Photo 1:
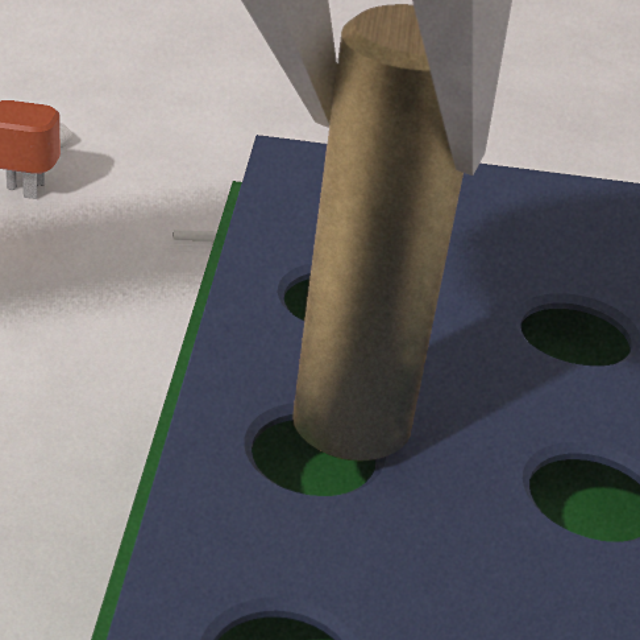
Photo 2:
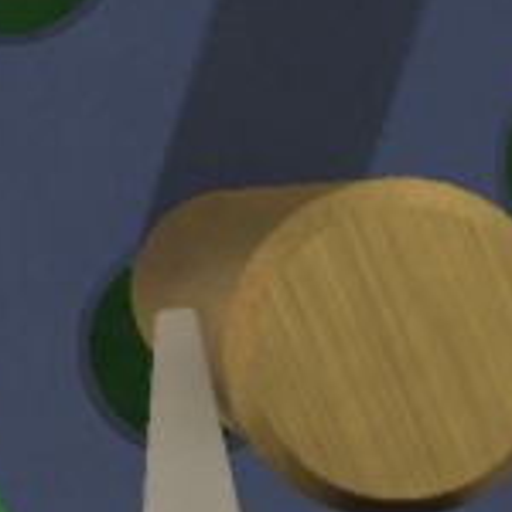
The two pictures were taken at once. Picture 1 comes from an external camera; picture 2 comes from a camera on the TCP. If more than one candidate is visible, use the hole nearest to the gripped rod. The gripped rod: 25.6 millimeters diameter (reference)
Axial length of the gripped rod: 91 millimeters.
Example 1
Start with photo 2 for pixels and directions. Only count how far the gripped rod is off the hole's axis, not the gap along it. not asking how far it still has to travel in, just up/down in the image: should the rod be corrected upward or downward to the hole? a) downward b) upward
a
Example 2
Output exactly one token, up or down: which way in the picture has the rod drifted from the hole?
up
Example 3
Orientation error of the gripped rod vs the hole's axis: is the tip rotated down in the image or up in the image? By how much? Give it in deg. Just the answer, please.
0°
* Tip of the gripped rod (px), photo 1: [350, 427]
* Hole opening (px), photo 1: [314, 447]
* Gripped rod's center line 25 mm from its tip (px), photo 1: [366, 334]
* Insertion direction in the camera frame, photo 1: [-0.05, 0.79, 0.61]
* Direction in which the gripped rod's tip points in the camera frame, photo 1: [-0.05, 0.79, 0.61]
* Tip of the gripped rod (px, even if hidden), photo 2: [228, 289]
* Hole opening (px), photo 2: [192, 345]
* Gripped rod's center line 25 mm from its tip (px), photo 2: [259, 300]
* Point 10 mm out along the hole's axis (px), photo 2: [201, 352]
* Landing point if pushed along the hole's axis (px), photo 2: [226, 288]
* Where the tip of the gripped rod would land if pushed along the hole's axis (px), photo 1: [349, 436]
